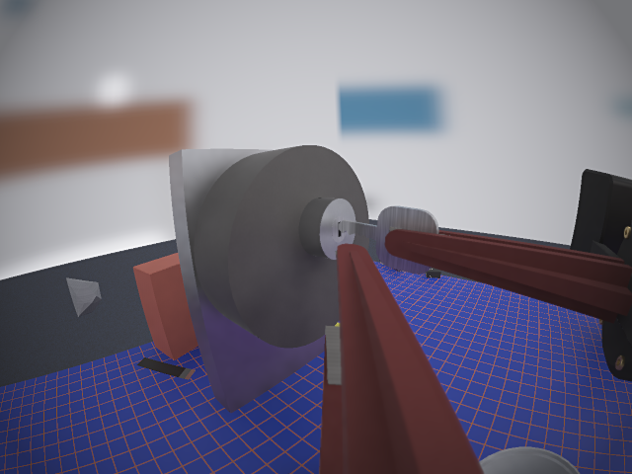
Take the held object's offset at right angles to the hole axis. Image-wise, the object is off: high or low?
High

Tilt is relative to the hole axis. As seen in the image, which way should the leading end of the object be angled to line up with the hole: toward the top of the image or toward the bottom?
bottom

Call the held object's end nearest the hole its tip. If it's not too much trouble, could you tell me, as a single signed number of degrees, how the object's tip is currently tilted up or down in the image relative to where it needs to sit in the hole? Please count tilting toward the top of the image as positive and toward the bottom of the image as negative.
+4°
